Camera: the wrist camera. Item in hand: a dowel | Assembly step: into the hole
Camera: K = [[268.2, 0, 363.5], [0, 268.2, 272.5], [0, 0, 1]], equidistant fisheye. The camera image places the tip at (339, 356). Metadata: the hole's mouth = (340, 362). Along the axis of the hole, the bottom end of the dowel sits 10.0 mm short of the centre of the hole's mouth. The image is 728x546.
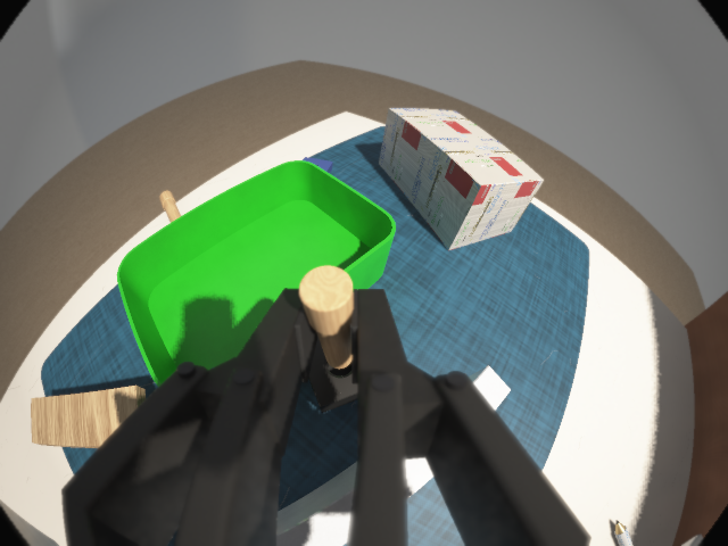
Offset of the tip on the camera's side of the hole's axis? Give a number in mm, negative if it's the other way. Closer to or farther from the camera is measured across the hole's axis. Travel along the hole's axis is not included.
-0.3
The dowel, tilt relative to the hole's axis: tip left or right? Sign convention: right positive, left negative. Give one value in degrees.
+5.5
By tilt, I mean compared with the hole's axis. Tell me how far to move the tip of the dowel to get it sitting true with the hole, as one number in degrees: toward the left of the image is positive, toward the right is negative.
5.5°
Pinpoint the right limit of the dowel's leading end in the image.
(352, 357)
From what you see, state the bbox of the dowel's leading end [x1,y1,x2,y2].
[326, 344, 352, 368]
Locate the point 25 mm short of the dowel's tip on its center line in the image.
(335, 337)
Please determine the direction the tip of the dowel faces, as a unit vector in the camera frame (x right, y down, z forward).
[-0.02, 0.58, 0.81]
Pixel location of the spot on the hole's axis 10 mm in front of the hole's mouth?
(340, 357)
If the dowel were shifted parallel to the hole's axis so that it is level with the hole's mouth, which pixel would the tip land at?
(338, 361)
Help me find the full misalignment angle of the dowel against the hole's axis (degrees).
5.5
